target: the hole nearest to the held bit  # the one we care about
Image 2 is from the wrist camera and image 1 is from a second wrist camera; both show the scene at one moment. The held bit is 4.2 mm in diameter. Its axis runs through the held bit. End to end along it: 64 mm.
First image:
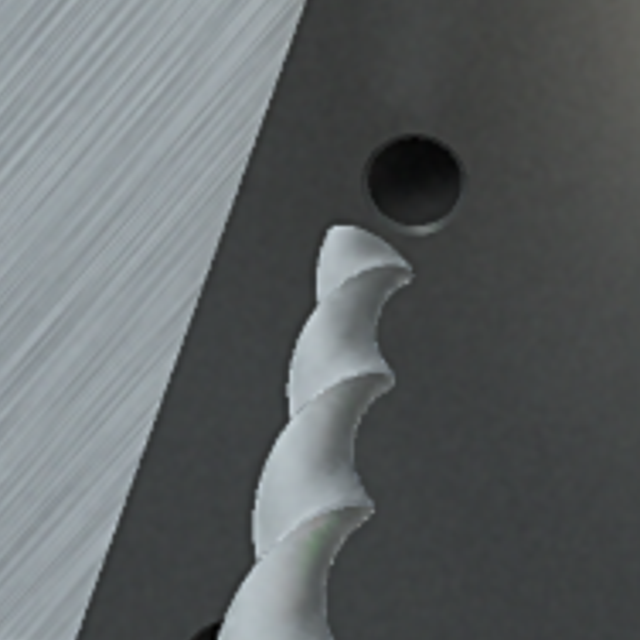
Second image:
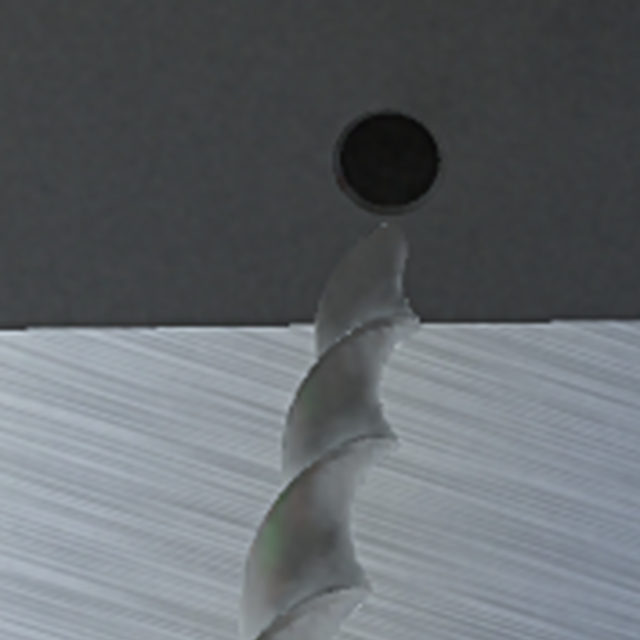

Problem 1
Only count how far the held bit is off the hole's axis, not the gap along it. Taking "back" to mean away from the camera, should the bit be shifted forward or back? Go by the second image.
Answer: forward

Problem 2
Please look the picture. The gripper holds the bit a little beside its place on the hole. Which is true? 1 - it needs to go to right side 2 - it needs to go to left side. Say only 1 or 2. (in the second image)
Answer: 2

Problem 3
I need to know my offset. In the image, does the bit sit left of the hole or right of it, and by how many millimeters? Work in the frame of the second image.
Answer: Right of it, 0.7 mm

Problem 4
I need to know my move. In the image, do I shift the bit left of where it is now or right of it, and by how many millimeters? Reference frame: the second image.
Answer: Left of it, 0.7 mm
